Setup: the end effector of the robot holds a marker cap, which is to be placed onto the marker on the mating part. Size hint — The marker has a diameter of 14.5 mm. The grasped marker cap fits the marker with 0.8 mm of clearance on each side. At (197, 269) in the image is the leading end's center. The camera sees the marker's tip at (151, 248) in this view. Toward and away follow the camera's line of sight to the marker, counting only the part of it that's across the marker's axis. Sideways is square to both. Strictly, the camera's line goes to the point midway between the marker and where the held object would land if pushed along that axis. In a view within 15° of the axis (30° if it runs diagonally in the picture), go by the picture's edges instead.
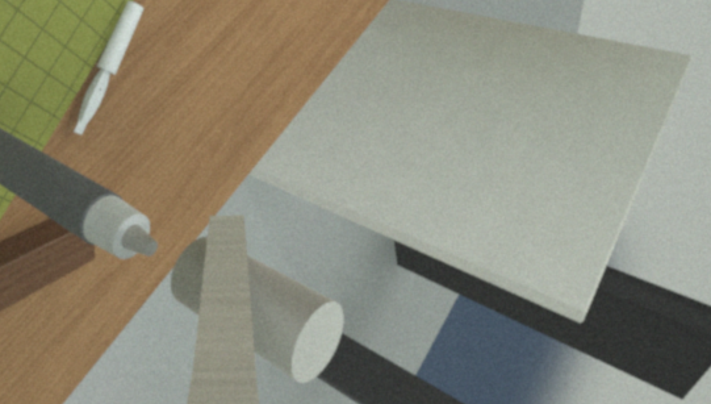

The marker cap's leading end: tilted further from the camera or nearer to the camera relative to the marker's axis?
further

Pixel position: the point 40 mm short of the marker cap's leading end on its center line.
(318, 341)

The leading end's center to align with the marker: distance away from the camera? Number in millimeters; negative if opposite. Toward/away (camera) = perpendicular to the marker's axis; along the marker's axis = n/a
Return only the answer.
-9.5

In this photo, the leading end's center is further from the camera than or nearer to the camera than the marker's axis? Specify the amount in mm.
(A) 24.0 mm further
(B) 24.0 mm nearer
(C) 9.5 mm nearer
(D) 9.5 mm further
D

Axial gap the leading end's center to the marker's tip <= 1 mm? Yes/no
no

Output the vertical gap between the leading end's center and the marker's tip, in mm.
9.6 mm

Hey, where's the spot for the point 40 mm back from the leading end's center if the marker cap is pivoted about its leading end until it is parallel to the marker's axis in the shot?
(325, 347)

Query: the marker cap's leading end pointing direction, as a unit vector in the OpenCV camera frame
[-0.71, -0.25, 0.66]

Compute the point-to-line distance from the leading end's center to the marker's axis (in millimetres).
9.6 mm
